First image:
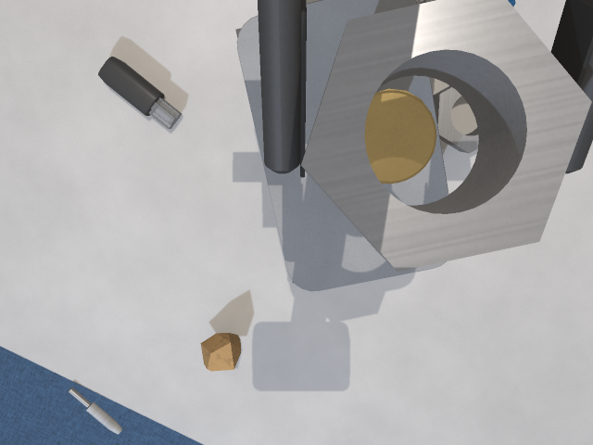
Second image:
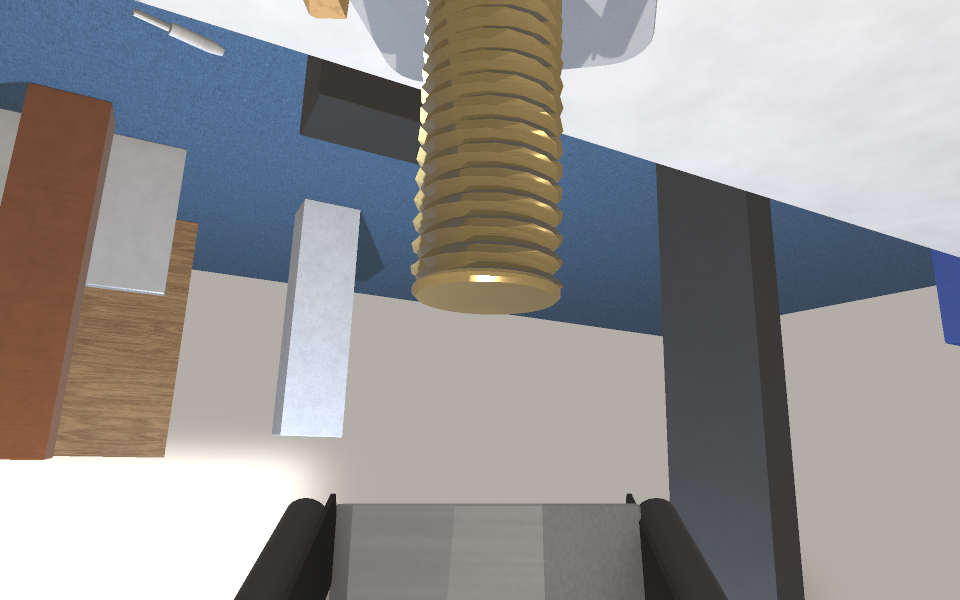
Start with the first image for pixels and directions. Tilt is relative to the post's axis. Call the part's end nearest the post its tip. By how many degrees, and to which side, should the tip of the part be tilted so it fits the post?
2° to the right
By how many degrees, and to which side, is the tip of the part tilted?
2° to the left
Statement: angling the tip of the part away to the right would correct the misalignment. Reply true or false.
true
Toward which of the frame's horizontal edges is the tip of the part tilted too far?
Toward the bottom edge
